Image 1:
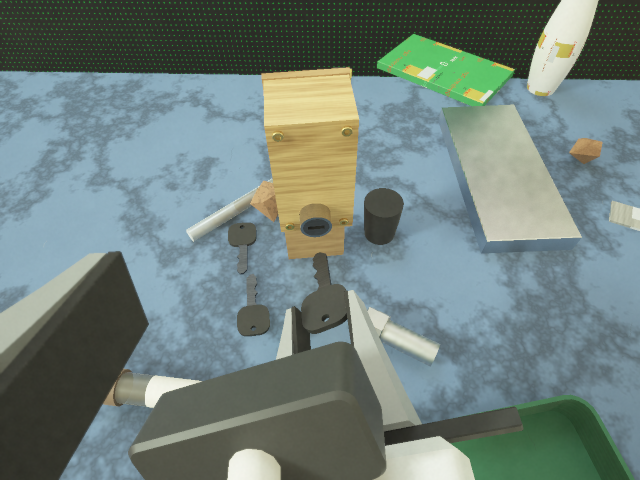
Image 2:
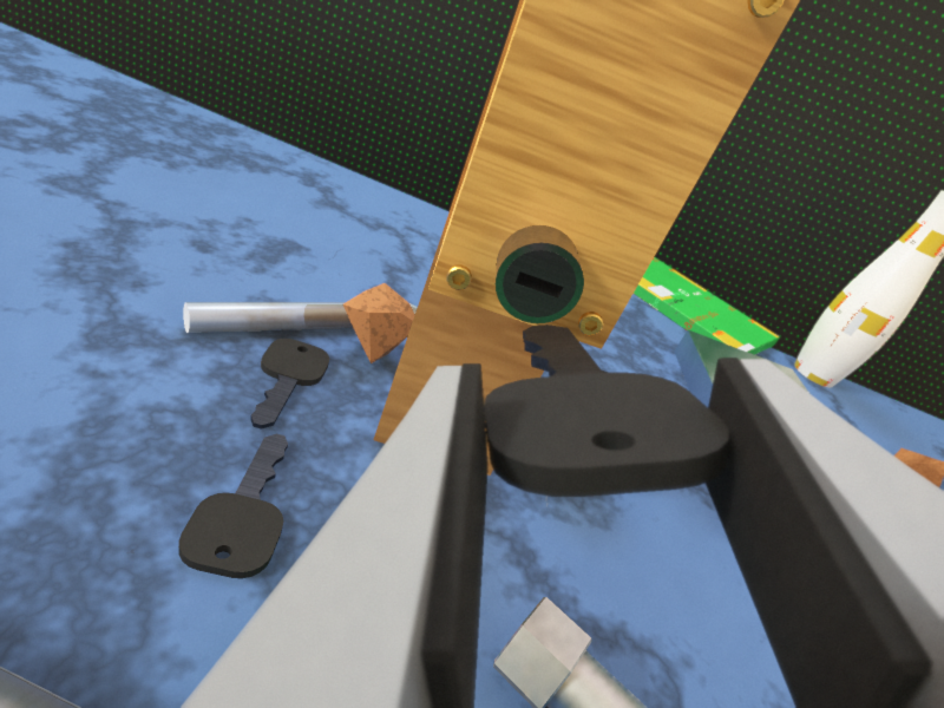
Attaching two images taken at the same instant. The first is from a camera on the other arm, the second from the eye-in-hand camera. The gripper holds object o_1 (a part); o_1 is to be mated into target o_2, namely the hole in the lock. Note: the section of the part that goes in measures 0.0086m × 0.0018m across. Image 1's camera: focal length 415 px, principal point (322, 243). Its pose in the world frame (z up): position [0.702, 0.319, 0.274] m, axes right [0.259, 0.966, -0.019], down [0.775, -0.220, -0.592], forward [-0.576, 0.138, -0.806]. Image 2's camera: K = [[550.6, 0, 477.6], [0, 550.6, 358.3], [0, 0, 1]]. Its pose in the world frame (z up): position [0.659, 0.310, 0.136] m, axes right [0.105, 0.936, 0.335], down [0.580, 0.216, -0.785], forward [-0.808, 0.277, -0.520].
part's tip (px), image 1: (318, 254)
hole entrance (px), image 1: (316, 227)
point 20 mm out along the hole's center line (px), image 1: (319, 257)
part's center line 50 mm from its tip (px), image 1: (327, 327)
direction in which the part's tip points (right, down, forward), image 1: [-0.09, -0.61, 0.79]
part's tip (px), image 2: (540, 330)
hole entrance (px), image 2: (539, 284)
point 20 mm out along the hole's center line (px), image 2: (543, 334)
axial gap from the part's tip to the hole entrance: 17.4 mm
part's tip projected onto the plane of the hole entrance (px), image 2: (536, 287)
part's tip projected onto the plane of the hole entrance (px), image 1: (315, 228)

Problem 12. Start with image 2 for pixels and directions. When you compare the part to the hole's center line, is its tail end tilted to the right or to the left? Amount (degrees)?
right, 7°

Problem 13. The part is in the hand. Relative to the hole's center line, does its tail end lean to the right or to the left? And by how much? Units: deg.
right, 7°

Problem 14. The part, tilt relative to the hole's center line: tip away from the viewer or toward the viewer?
away

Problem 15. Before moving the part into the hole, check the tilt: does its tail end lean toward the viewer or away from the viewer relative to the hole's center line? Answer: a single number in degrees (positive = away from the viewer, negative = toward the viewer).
-14

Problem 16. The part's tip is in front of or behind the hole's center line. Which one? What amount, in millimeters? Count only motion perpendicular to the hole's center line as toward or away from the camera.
behind, 0.5 mm

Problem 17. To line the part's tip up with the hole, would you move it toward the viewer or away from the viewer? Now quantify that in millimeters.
toward, 0.5 mm

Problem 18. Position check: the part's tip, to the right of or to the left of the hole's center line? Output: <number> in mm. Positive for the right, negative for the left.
-0.6

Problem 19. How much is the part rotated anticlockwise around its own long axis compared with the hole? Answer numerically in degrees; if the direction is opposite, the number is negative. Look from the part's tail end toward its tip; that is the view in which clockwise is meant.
23
